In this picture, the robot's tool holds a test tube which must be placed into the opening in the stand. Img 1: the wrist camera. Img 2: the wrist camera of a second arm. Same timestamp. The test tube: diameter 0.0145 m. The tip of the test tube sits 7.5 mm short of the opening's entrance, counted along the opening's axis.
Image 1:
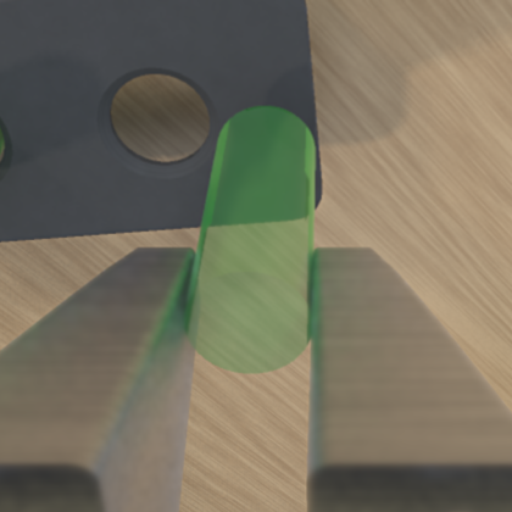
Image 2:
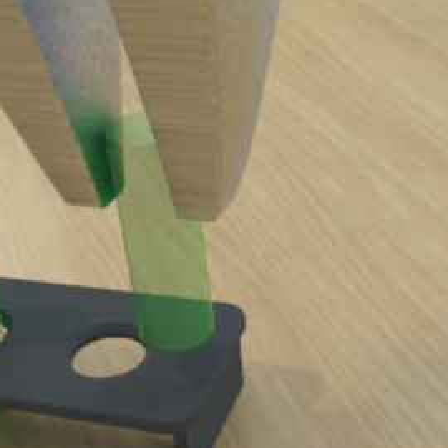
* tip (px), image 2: (177,332)
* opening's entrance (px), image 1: (158,125)
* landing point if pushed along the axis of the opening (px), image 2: (181,363)
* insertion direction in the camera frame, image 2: [0.10, 0.81, 0.58]
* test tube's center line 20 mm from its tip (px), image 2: (164,243)
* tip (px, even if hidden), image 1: (266,147)

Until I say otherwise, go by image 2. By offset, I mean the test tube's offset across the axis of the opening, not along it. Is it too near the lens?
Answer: Yes

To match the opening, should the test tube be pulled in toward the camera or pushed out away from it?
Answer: Pushed out

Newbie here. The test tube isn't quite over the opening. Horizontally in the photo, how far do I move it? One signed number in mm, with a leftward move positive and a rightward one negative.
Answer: +14 mm

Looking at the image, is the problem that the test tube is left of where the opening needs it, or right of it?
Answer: It's right of it.
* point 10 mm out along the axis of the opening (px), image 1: (150,155)
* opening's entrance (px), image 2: (107,348)

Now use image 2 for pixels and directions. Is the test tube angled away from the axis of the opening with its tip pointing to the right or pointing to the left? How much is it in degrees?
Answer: 1° right

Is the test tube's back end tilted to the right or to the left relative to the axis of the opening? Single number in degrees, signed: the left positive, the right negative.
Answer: +1
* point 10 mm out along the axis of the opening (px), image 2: (99,308)
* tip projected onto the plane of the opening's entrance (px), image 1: (268,125)
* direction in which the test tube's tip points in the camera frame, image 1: [0.00, -0.58, 0.81]
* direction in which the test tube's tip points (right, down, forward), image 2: [0.11, 0.81, 0.57]
